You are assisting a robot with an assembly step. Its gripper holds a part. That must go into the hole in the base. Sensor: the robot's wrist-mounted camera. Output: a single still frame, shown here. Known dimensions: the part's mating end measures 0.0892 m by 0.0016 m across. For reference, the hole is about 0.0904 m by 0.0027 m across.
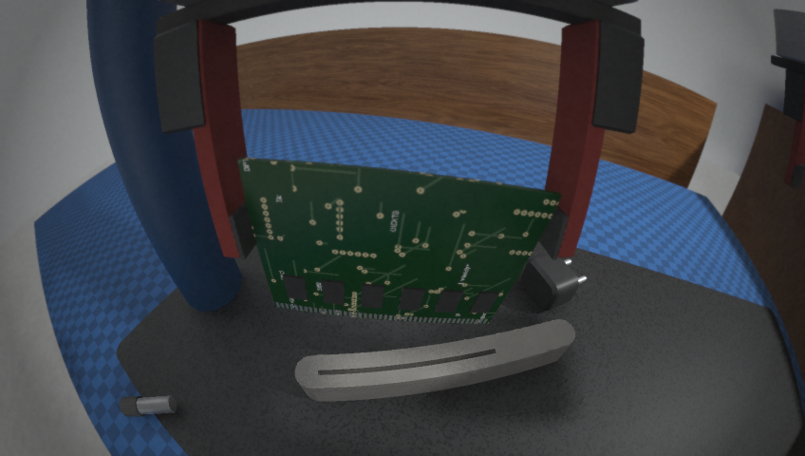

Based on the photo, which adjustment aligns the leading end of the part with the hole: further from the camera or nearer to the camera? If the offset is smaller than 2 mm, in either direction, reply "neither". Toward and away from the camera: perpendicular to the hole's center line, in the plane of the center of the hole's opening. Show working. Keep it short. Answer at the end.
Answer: Leading end at [383, 318], hole at [409, 365]
Gap along the axis ≈ 35.4 mm
Pushed straight in, it lands at [386, 357]
Its miss has a component of 8.1 px further from the camera
Scale that way ≈ 1.76 px/mm
Offset = 8.1 / 1.76 = 4.6 mm
Answer: nearer
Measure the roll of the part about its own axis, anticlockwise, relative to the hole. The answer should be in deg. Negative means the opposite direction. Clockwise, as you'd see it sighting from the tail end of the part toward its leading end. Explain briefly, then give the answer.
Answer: Across its leading end, its midline runs from [281, 306] to [482, 322]
Matched to the hole, that would run from [279, 317] to [479, 311]
So it's rolled about 8° clockwise
Answer: -8
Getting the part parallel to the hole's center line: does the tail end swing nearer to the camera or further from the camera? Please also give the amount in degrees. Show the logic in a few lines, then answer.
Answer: If it were straight, the part would be seen about 34° from end-on
It's seen about 32° from end-on
Its tail end leans 34 - 32 = 2° nearer to the camera, so its leading end points further from the camera
Answer: further, 2°
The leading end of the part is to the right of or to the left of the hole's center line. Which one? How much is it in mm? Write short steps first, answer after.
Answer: Leading end at [383, 318], hole at [409, 365]
Gap along the axis ≈ 35.4 mm
Pushed straight in, it lands at [386, 357]
Its miss has a component of 23.7 px to the left
Scale that way ≈ 2.03 px/mm
Offset = 23.7 / 2.03 = 11.7 mm
Answer: left, 11.7 mm
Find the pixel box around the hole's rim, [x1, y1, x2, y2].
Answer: [320, 349, 494, 375]
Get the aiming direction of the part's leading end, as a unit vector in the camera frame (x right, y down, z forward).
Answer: [-0.12, 0.77, 0.63]
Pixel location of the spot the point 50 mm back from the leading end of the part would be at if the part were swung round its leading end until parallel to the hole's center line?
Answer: [378, 218]
